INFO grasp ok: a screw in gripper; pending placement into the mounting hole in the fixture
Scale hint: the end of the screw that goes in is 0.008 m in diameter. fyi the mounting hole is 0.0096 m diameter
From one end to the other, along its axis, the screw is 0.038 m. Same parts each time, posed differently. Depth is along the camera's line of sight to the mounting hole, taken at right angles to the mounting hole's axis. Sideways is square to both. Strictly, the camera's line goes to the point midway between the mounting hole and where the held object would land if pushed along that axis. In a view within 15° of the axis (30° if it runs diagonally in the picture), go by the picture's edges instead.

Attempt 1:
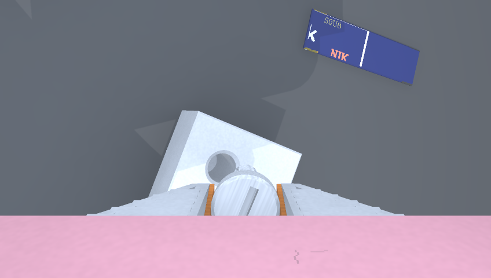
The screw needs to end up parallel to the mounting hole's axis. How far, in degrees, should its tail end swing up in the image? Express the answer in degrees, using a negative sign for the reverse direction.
10.2
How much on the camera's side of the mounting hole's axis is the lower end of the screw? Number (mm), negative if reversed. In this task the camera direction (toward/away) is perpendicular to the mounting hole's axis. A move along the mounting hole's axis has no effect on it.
-6

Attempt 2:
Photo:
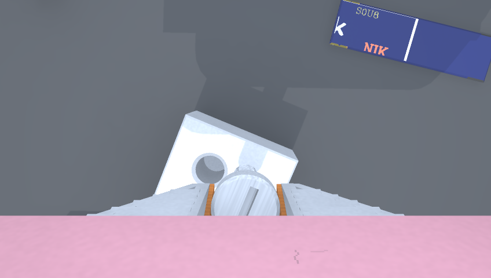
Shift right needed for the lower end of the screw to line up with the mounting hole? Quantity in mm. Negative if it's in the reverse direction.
-12
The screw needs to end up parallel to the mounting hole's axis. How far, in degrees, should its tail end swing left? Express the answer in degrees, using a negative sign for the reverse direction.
1.8
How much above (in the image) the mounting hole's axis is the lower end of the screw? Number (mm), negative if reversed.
-1

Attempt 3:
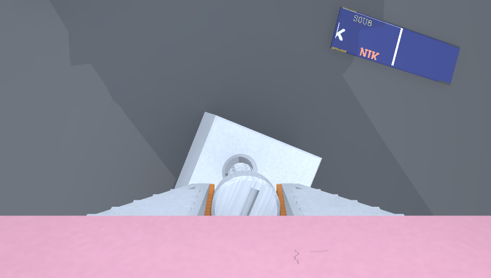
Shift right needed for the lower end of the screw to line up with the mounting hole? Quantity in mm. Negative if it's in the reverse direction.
1
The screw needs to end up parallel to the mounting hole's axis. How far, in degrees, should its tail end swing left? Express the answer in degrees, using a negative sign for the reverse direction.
-12.0
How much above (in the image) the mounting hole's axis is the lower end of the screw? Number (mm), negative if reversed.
0

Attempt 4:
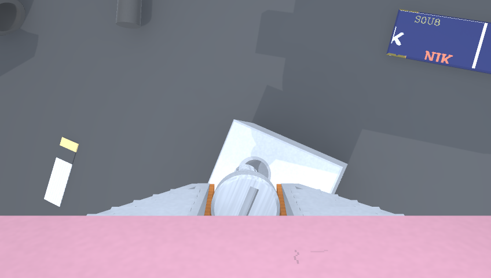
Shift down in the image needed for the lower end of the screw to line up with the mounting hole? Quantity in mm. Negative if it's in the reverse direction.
0
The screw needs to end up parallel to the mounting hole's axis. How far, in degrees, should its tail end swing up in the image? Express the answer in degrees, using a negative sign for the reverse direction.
10.7

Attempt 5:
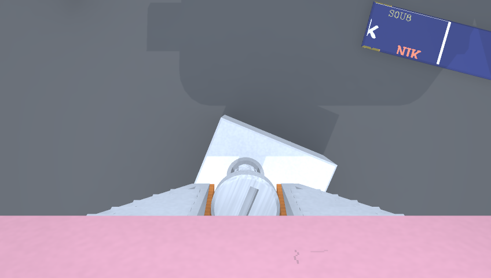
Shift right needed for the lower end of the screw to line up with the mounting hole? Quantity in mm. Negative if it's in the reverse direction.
0
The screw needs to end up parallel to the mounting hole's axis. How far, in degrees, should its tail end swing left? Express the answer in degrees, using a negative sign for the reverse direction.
0.0
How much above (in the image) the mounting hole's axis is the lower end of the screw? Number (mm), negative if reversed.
0

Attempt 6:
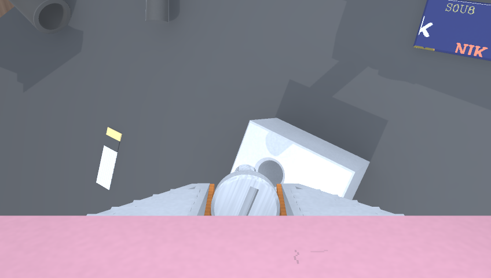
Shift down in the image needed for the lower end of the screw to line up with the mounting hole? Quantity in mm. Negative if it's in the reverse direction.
2
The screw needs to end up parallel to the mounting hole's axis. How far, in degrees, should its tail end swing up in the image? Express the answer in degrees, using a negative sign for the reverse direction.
10.8
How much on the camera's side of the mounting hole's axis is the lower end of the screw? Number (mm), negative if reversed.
-1

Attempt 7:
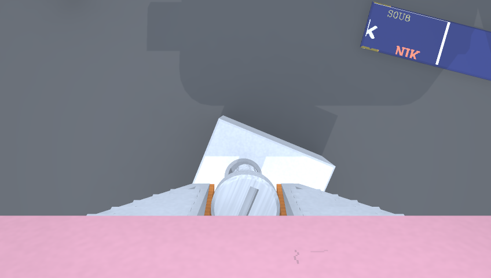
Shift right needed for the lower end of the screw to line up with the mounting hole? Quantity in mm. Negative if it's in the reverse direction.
-1
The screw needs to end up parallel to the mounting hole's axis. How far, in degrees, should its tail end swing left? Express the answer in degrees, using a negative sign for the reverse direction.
0.1
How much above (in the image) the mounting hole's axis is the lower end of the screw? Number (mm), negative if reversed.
0

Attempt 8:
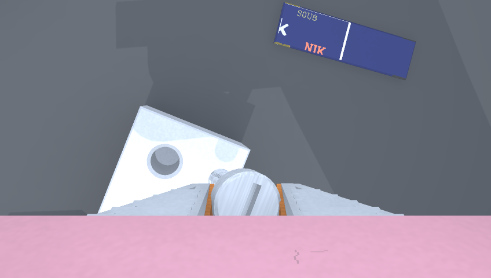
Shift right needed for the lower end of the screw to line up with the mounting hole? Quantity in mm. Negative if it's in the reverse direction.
-17
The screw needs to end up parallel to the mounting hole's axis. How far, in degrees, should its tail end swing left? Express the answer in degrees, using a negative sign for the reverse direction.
4.5
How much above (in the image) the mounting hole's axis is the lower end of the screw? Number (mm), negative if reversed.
-5
